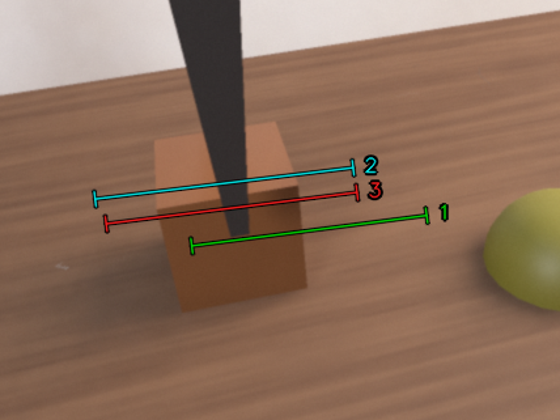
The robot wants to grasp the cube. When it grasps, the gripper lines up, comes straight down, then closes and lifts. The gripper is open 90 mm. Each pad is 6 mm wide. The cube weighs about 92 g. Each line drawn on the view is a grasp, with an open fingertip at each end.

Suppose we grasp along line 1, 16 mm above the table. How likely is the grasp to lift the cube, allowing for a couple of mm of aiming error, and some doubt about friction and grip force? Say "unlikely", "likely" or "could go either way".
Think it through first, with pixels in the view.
Open fingertips: (191, 245) and (426, 215)
Way in: a finger hits the cube at (164, 184).
Answer: unlikely
